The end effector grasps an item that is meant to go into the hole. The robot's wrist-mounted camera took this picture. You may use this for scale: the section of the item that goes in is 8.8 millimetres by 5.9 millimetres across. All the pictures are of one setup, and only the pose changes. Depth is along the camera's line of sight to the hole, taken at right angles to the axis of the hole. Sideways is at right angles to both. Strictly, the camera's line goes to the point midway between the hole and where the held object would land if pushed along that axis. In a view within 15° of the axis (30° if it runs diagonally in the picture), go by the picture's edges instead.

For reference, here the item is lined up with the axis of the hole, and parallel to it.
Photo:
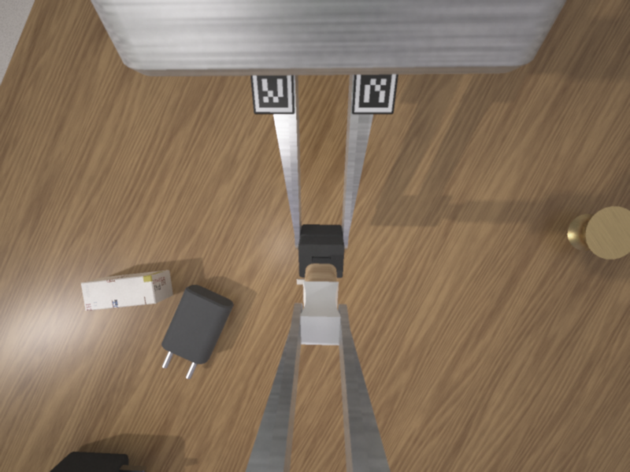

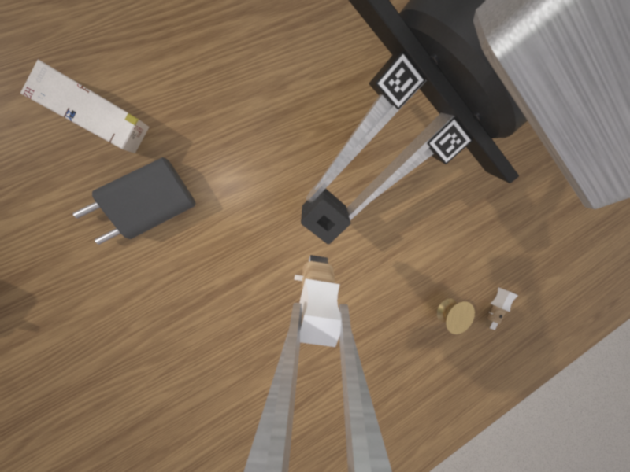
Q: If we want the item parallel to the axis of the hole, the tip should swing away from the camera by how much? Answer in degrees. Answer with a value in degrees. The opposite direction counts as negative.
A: -1

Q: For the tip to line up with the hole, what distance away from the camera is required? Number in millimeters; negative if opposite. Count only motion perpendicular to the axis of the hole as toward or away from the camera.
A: -6.2

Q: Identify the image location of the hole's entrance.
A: (325, 223)

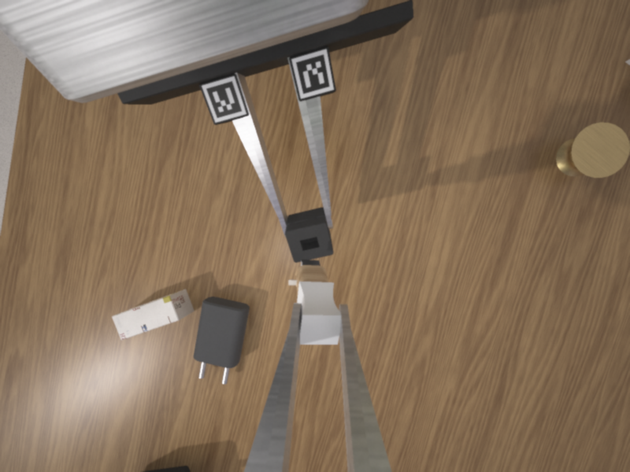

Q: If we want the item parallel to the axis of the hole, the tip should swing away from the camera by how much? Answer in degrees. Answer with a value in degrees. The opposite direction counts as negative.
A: -1

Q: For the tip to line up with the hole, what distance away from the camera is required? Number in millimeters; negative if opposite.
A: -5.0

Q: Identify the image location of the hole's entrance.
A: (309, 243)

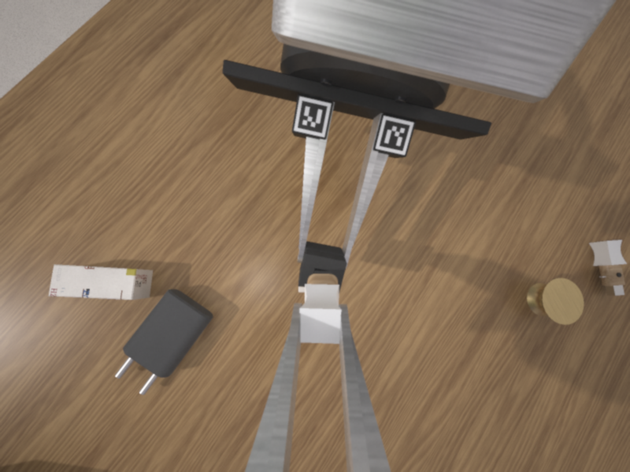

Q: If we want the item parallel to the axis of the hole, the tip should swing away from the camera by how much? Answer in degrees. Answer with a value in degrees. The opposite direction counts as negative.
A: -1

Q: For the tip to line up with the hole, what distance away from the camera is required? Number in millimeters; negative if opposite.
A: 1.3

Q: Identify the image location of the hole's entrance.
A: (322, 275)

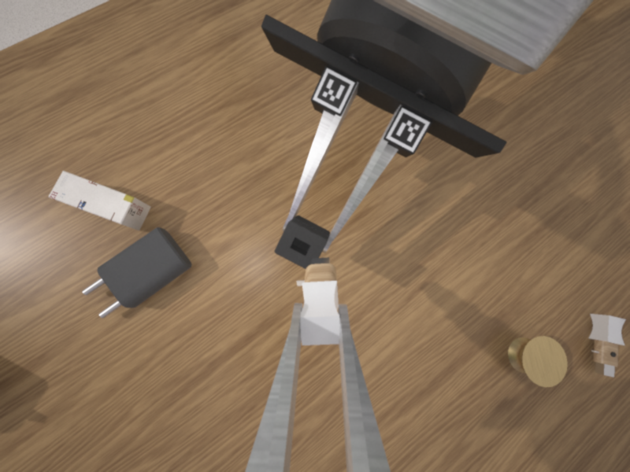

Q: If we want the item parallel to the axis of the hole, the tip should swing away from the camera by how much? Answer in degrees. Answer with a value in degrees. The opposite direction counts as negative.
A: 12

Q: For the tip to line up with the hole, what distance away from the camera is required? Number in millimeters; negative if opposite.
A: -0.8

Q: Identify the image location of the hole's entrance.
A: (300, 246)

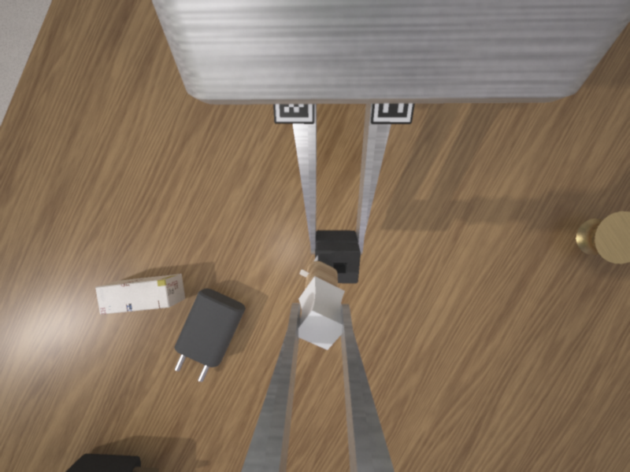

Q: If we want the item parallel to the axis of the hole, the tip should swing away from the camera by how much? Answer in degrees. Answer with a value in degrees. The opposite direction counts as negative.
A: 0

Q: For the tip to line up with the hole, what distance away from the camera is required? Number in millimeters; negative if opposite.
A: 4.1

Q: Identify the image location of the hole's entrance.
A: (337, 268)

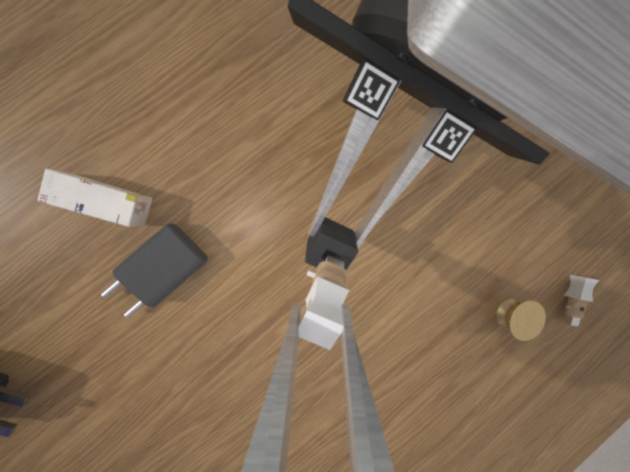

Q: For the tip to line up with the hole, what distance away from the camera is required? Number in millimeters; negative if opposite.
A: 1.5

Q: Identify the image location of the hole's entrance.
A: (331, 256)

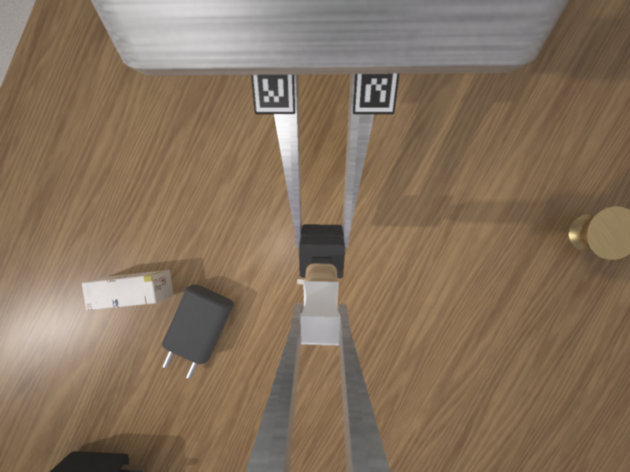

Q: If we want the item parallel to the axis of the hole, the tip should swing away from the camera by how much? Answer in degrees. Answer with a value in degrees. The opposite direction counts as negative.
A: 0

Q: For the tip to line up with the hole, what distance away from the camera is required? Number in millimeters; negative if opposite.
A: -0.1

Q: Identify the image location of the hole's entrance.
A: (321, 262)
